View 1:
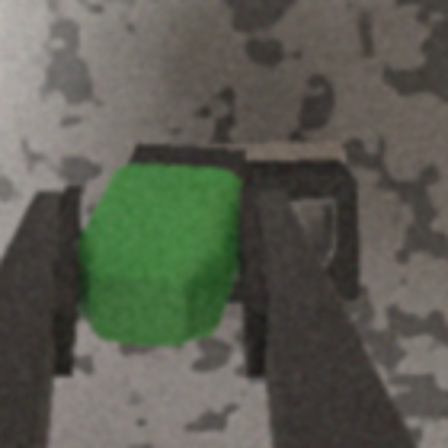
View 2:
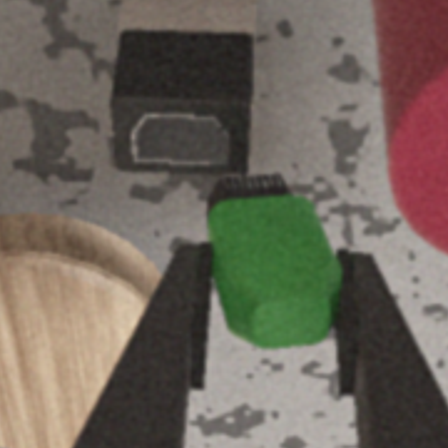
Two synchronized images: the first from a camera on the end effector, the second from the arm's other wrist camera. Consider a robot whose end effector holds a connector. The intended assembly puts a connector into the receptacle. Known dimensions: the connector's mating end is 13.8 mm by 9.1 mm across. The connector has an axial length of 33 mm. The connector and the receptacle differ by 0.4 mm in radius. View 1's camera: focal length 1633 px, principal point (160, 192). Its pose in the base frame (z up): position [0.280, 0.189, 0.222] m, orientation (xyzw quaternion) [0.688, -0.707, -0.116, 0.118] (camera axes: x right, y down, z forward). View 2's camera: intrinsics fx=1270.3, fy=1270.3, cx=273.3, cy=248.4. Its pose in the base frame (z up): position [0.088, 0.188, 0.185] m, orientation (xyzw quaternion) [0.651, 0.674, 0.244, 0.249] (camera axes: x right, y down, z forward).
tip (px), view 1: (192, 177)
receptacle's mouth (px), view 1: (277, 241)
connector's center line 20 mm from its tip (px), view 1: (161, 252)
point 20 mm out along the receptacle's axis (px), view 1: (290, 273)
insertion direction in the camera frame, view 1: [0.00, -0.16, 0.99]
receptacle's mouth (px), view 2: (180, 139)
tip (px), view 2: (249, 199)
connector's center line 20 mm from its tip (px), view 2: (273, 269)
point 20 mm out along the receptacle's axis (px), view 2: (171, 238)
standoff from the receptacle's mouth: 3.8 mm
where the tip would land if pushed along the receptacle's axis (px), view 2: (250, 181)
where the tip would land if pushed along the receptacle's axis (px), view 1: (191, 173)
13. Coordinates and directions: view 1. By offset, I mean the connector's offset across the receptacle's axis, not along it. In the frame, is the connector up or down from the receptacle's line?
It's up from the line in the frame.
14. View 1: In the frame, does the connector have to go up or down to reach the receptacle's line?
It has to go down in the frame.
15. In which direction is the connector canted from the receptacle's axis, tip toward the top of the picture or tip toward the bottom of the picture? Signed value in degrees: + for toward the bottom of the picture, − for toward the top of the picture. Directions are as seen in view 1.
-17.1
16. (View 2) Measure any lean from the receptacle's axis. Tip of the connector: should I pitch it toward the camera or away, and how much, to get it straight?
Toward, 17.8°
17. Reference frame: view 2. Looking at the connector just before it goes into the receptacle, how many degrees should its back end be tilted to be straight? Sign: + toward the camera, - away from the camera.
-17.8°
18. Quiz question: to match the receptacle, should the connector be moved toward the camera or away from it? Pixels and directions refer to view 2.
Toward it
